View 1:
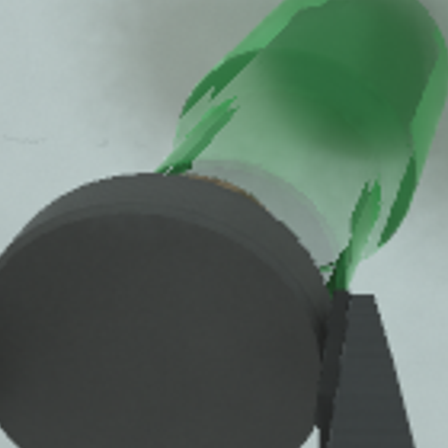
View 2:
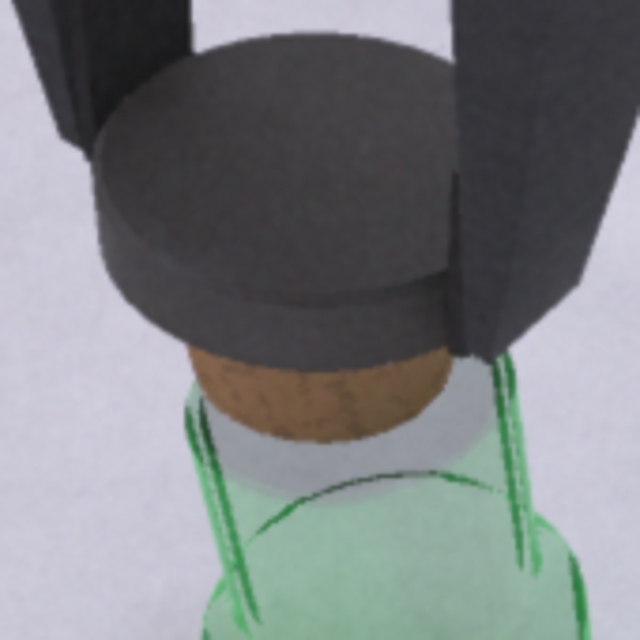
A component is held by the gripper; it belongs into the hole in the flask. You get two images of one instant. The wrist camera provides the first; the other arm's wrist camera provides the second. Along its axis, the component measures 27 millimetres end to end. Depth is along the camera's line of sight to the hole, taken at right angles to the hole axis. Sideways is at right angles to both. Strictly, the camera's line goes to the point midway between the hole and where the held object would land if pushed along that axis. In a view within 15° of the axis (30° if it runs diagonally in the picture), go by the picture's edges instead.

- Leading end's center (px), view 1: [195, 260]
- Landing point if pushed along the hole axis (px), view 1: [201, 252]
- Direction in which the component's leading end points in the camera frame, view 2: [-0.09, 0.71, 0.69]
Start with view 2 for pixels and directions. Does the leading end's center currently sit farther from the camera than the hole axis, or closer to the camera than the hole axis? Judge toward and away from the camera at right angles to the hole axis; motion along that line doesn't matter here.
Farther
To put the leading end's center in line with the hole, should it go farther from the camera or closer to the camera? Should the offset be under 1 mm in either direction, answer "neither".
Closer
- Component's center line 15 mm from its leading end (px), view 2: [321, 245]
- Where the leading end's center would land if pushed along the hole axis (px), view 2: [327, 369]
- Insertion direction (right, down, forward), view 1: [0.15, -0.38, 0.91]
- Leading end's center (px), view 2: [323, 352]
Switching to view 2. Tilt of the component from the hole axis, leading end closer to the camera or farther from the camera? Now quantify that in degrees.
5 degrees farther
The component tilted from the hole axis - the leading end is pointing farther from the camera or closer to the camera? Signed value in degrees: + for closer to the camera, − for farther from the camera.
-5
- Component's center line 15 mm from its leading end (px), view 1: [171, 315]
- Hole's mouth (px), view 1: [231, 264]
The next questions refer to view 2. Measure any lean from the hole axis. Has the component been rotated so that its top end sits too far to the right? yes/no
yes
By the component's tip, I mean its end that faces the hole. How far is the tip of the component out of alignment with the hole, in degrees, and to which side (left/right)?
8 degrees, left
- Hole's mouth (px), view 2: [350, 390]
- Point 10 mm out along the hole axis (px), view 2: [335, 317]
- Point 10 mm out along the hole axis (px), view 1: [207, 301]
